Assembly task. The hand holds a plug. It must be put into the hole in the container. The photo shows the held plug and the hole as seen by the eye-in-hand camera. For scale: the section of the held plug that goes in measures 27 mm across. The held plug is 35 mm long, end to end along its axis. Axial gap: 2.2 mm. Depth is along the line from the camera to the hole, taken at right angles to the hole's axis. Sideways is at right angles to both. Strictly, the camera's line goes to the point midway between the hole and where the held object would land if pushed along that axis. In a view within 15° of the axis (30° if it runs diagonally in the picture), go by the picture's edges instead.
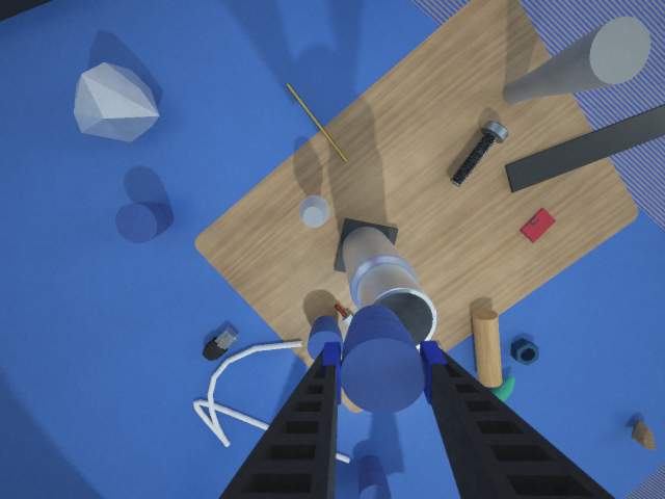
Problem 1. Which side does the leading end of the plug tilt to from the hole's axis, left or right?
right

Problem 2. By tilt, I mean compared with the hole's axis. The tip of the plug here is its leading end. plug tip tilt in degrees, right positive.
3

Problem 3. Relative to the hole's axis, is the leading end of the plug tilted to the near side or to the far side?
far side

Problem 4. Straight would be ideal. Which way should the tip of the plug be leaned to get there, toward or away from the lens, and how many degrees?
Toward the lens, 2°

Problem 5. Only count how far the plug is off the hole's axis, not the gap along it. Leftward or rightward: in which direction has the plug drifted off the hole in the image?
Leftward
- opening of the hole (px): (401, 322)
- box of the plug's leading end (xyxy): [349, 305, 399, 350]
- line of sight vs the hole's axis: 29 degrees
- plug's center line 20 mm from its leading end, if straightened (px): (382, 353)
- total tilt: 4 degrees
